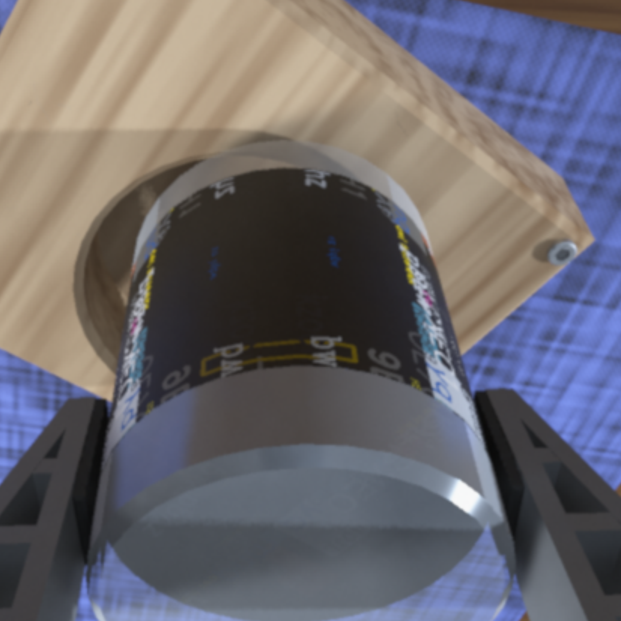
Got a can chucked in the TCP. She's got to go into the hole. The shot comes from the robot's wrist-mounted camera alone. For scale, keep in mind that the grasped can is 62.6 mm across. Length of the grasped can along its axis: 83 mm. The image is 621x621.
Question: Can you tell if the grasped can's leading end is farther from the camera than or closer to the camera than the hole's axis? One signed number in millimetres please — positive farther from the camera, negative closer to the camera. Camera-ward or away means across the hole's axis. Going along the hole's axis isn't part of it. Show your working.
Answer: Leading end at [281, 273], hole at [238, 303]
Gap along the axis ≈ 2.8 mm
Pushed straight in, it lands at [281, 265]
Its miss has a component of 36.4 px closer to the camera
Scale that way ≈ 3.75 px/mm
Offset = 36.4 / 3.75 = 9.7 mm
=> -9.7
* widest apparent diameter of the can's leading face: 275 px
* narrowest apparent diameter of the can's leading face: 229 px
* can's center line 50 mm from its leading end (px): [291, 440]
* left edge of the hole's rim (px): [84, 307]
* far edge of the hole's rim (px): [243, 414]
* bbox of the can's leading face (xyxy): [144, 145, 418, 375]
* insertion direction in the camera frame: [-0.01, -0.70, 0.71]
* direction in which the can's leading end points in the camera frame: [-0.01, -0.70, 0.71]
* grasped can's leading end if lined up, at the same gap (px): [238, 310]
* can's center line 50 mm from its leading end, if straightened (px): [291, 440]
